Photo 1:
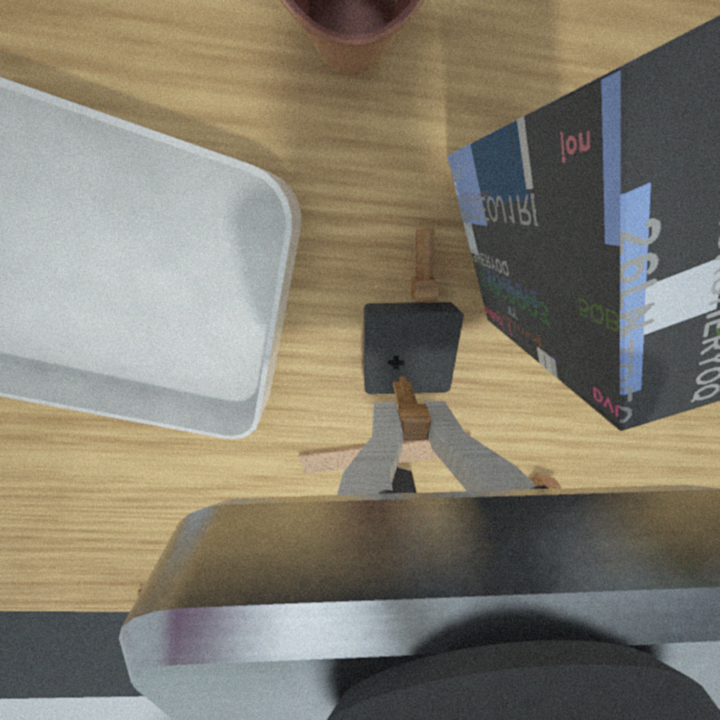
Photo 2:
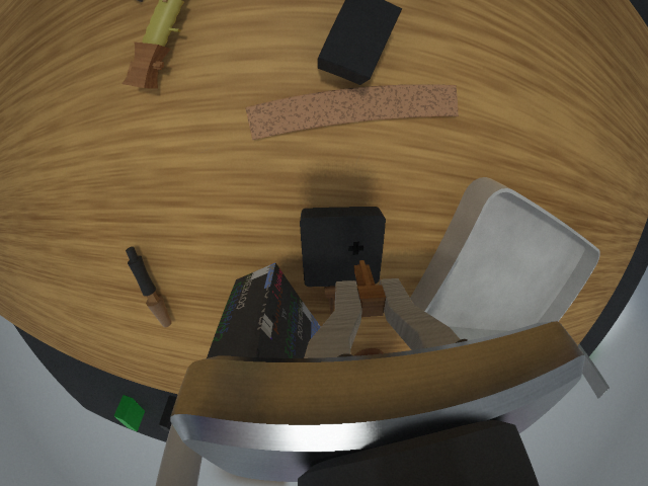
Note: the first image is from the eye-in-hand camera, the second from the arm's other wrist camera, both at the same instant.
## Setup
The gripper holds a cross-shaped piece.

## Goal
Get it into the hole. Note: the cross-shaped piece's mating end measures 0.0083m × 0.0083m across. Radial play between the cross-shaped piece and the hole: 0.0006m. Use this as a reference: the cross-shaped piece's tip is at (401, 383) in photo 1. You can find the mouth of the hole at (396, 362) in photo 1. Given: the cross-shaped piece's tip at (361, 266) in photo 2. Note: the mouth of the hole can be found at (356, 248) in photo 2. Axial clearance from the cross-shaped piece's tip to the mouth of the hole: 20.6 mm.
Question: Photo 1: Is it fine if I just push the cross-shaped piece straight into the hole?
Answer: Yes. It's lined up and straight, so push it straight in.
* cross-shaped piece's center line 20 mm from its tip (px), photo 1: (409, 408)
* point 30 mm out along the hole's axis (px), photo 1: (405, 394)
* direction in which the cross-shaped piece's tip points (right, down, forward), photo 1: [-0.03, -0.48, 0.88]
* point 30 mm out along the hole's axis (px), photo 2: (363, 276)
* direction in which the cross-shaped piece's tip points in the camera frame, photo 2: [-0.03, -0.48, 0.88]
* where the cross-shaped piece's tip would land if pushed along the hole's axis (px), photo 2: (356, 248)
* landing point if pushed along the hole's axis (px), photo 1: (395, 362)
